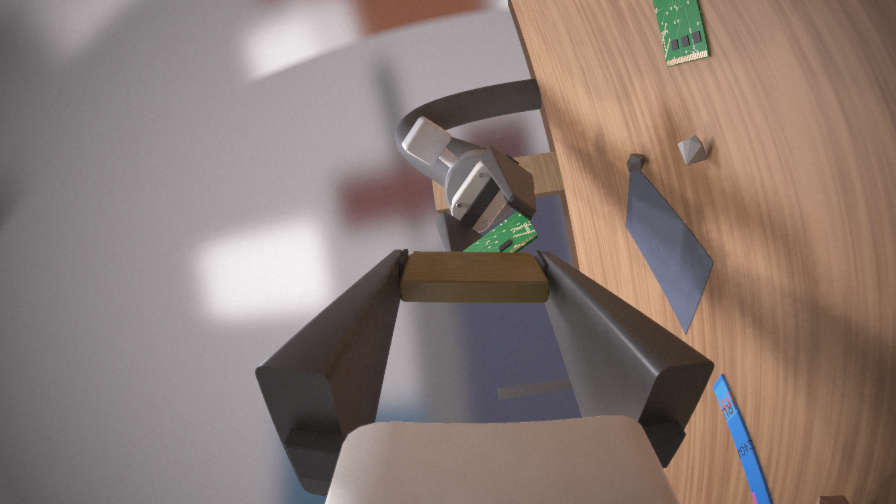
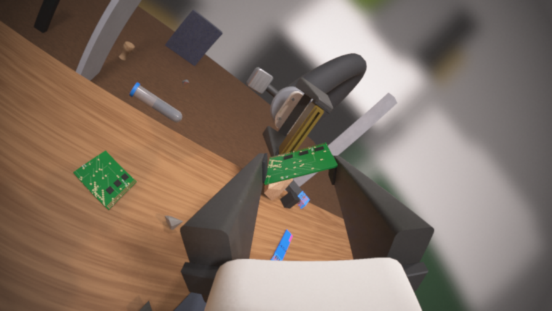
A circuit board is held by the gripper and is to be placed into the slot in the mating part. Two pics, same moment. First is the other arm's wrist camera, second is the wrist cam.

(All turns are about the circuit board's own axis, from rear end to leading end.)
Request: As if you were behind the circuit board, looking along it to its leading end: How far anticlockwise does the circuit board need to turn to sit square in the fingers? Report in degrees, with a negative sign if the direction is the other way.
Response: -17
